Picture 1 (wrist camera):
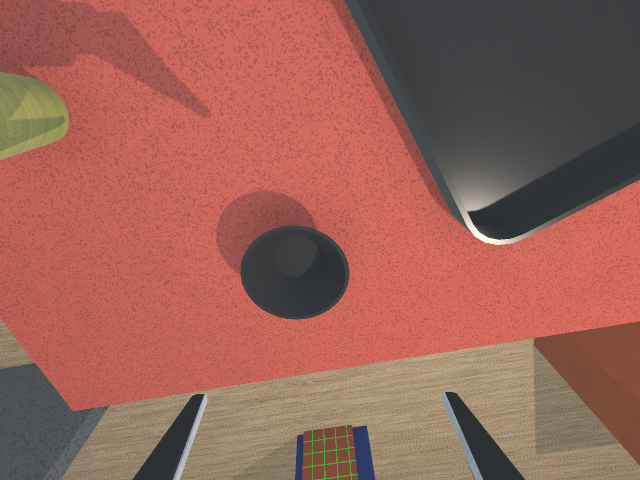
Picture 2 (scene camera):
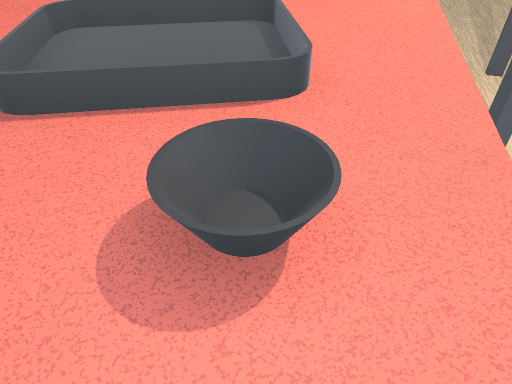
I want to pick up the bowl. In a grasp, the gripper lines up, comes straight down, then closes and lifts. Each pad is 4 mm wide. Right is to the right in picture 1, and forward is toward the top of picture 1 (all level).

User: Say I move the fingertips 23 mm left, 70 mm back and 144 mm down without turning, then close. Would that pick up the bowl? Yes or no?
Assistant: No

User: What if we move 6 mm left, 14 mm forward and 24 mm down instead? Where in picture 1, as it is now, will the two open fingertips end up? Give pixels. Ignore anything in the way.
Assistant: (205, 330) and (414, 329)

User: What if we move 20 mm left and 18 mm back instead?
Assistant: (167, 426) and (390, 424)

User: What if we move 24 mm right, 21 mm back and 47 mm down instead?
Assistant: (281, 349) and (447, 348)

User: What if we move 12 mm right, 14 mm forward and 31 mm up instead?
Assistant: (208, 453) and (525, 449)

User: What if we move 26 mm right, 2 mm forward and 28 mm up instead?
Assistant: (260, 466) and (552, 462)

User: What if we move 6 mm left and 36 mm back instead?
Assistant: (205, 452) and (416, 450)

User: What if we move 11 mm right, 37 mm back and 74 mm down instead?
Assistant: (267, 338) and (409, 337)
